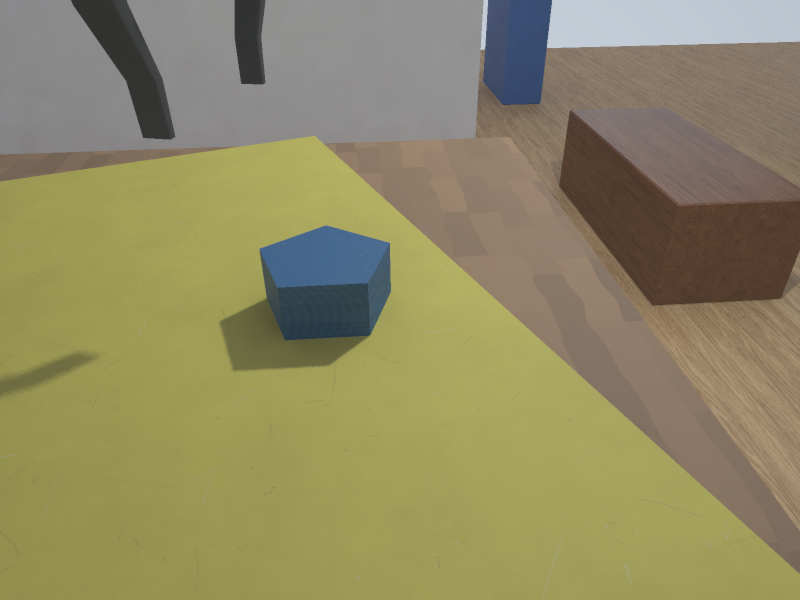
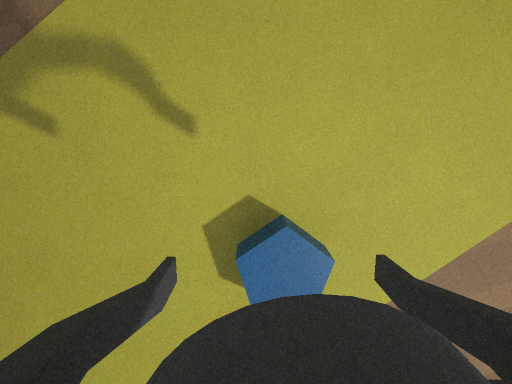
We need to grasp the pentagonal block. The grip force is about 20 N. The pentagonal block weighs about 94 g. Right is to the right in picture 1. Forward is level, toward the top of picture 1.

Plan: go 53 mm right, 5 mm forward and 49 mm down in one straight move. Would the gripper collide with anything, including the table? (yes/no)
no
